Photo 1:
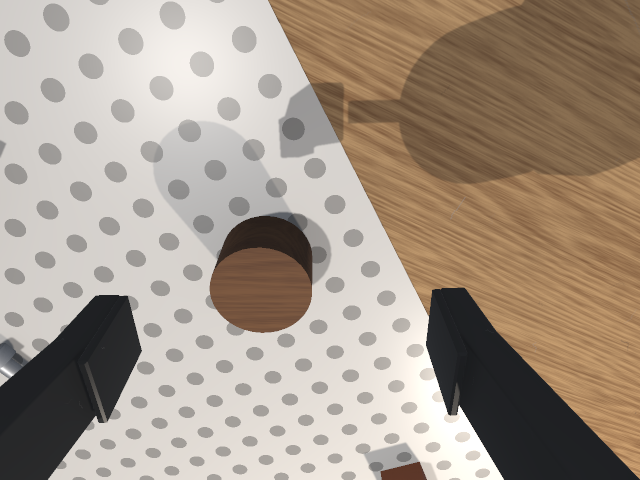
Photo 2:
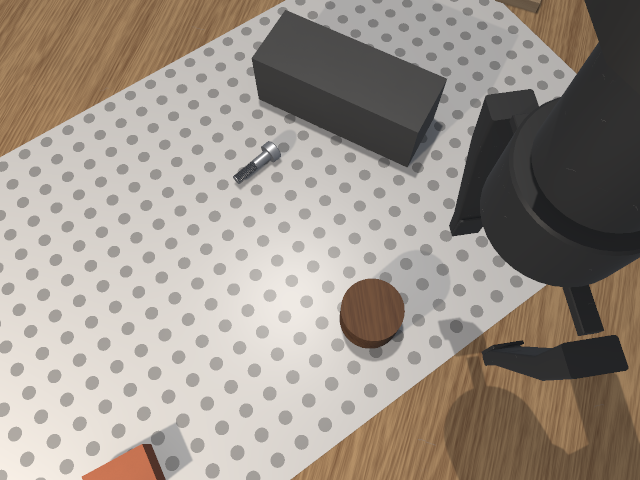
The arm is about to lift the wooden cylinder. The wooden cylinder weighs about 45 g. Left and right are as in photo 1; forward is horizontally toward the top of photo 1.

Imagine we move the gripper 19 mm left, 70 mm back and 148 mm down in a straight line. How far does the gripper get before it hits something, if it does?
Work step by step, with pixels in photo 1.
Path of the gripper's tip: (282, 320) to (271, 262)
Height above the table: 133 mm to -15 mm
After 148 mm, a finger hits the table at (340, 250).
Answer: About 148 mm
